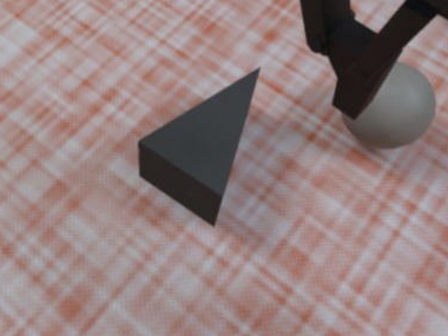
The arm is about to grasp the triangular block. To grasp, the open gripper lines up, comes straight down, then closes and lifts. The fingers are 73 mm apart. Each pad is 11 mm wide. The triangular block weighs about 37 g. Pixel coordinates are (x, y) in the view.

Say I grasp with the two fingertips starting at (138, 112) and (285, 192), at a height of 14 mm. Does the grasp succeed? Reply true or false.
true
